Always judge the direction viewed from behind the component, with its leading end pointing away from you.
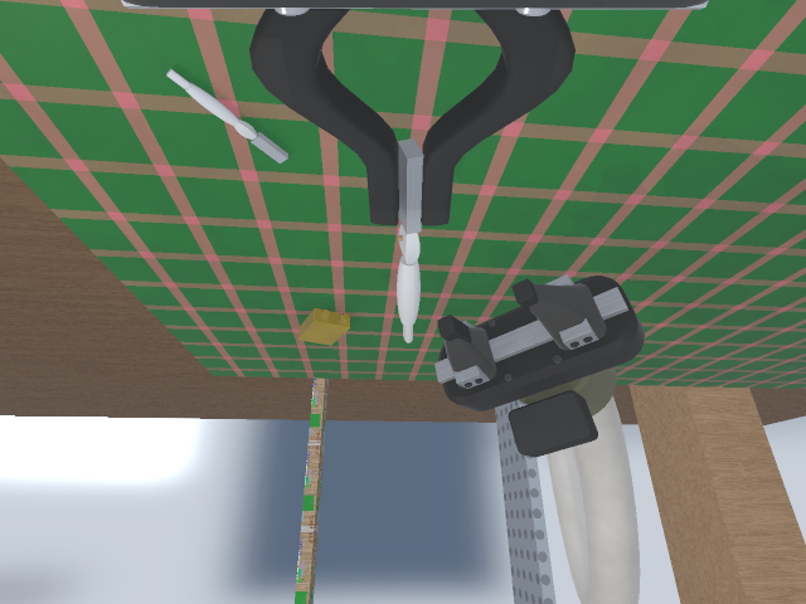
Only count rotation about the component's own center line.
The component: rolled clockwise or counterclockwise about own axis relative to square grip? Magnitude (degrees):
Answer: 17 deg counterclockwise
